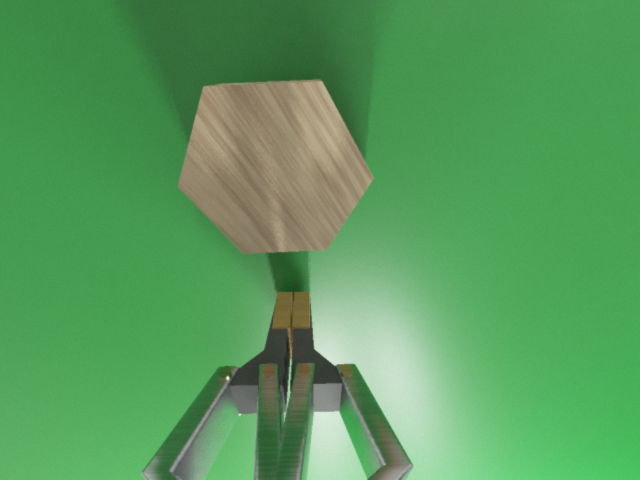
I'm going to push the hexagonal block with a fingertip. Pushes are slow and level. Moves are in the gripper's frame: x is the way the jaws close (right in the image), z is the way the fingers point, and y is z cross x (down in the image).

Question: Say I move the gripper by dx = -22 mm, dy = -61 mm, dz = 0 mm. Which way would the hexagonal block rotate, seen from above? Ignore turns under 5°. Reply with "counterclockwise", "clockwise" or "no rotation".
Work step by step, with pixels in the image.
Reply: The push goes from (294, 307) to (229, 196).
In the image, it goes mostly up.
The center of mass is at (278, 173). Projected to the push's height, it's at (279, 169).
The push's line passes left of the center of mass.
Pushing up, left of the center of mass, turns it clockwise.
Answer: clockwise

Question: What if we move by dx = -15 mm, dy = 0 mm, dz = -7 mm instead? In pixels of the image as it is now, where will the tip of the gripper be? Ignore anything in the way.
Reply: (263, 319)

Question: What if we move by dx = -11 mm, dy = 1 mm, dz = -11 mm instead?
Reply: (270, 326)

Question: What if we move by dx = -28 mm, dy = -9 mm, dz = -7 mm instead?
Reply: (233, 306)
